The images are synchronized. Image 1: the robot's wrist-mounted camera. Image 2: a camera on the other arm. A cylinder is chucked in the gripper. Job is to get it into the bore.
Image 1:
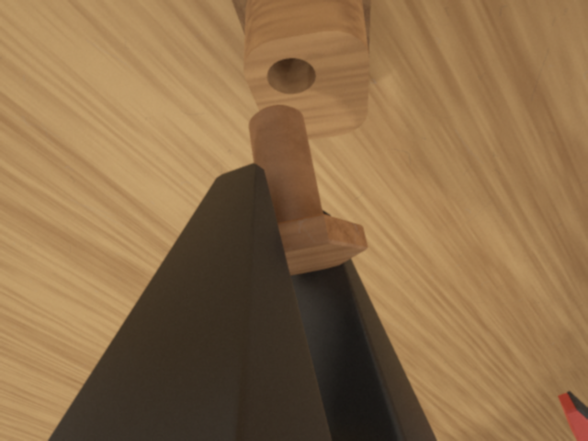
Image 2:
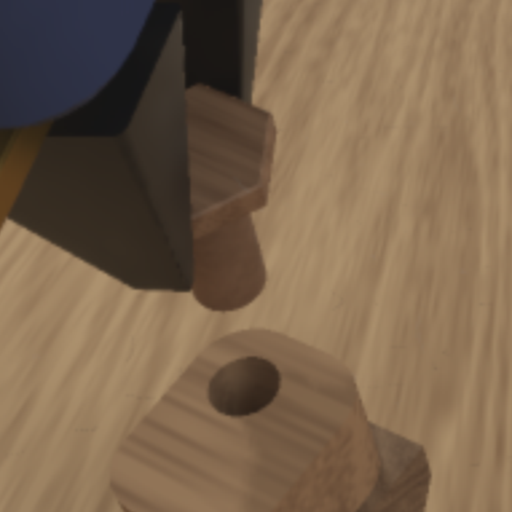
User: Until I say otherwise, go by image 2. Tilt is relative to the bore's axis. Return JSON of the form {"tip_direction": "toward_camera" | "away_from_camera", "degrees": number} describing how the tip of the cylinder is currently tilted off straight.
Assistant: {"tip_direction": "away_from_camera", "degrees": 8}
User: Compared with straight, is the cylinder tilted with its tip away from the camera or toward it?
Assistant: It's tilted with its tip away from the camera.
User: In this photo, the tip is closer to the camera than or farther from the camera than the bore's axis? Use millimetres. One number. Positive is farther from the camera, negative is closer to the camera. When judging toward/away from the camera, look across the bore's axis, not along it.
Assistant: 6.9
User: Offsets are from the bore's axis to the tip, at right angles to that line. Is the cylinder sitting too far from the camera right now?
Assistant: Yes
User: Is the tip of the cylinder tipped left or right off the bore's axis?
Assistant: left
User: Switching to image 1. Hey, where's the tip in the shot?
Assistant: (275, 120)
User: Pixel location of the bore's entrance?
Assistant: (291, 77)
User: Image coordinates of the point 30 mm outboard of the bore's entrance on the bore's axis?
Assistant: (293, 167)
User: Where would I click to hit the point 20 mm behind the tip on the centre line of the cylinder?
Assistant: (287, 191)
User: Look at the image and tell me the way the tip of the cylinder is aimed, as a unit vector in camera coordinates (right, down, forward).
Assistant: [-0.16, -0.93, 0.32]
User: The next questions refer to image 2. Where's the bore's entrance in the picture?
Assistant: (243, 386)
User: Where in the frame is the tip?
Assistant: (229, 283)
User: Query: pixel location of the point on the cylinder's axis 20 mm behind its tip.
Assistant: (208, 216)
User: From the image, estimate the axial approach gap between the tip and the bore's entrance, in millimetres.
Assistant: 20.3
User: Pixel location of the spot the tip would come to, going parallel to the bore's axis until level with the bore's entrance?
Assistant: (256, 352)
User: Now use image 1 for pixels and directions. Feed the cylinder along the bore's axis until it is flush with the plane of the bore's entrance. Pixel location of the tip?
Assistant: (275, 58)
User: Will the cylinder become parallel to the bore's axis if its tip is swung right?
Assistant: yes
